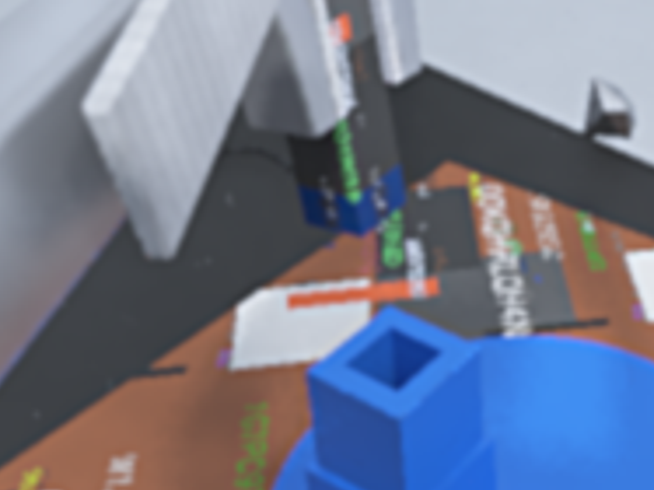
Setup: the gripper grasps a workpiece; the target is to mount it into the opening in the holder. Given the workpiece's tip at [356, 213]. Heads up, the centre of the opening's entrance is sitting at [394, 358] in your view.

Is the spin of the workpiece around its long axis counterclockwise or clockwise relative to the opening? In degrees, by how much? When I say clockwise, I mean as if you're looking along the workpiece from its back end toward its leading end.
4.7° counterclockwise
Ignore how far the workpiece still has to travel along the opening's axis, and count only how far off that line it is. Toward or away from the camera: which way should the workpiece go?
Toward the camera
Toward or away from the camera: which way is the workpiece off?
Away from the camera
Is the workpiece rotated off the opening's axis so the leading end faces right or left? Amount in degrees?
5.0° right
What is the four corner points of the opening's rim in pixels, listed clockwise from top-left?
[342, 365], [390, 326], [444, 351], [397, 392]
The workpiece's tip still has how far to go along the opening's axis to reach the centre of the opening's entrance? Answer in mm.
37.5 mm
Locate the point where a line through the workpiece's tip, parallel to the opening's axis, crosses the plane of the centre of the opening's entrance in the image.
[369, 350]
